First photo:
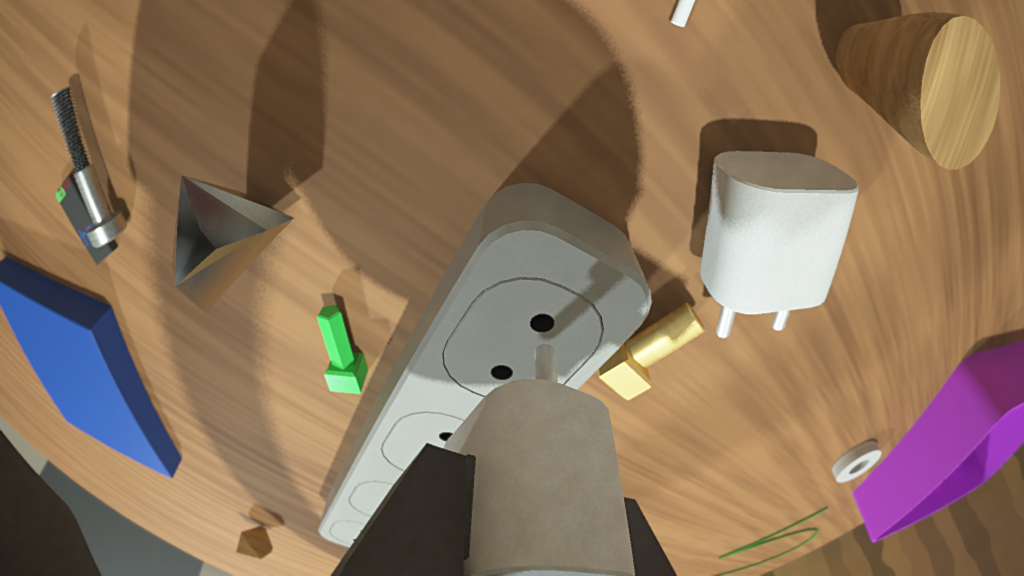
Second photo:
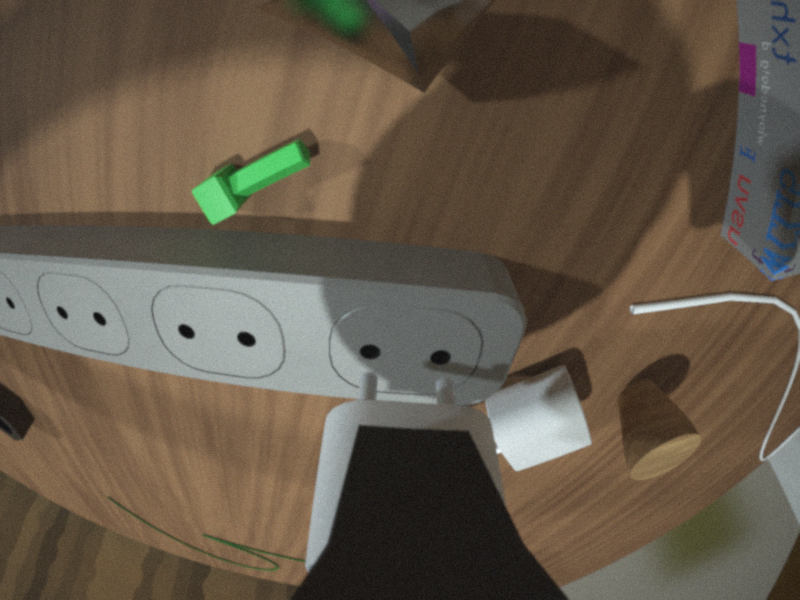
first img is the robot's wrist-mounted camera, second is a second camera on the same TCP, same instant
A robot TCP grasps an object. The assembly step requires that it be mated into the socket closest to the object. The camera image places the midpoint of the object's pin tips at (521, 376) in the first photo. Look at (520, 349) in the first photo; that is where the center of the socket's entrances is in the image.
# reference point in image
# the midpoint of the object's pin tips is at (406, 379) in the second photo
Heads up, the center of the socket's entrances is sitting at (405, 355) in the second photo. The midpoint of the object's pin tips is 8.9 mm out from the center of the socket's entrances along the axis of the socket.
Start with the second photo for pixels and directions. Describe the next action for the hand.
It's lined up and straight, so guide it straight in.
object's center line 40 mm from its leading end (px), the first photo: (522, 549)
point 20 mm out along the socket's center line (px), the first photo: (521, 416)
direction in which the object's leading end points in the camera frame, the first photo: [0.00, -0.59, 0.81]
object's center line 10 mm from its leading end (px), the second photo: (407, 411)
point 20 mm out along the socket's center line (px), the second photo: (406, 415)
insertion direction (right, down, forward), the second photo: [0.00, -0.59, 0.81]
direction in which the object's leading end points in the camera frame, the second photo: [0.00, -0.59, 0.81]
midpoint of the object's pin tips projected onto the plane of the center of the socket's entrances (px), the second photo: (406, 355)
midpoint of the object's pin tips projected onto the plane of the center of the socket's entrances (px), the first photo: (521, 348)
